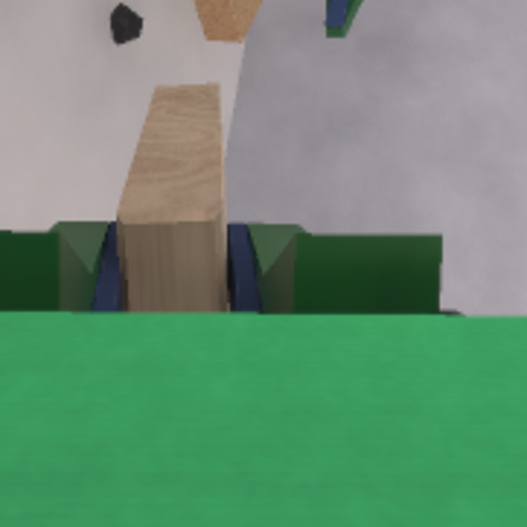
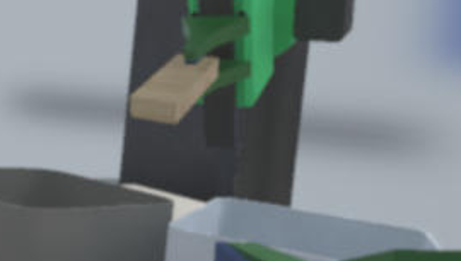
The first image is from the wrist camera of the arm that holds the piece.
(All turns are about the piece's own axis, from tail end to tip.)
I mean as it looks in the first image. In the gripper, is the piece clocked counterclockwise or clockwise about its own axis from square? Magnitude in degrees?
counterclockwise, 4°
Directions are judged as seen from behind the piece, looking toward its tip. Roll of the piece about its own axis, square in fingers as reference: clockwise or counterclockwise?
counterclockwise
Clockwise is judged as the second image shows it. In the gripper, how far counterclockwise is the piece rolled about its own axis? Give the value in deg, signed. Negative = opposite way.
-4
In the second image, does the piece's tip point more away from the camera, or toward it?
toward
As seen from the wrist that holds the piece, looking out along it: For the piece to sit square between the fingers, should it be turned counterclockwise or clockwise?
clockwise
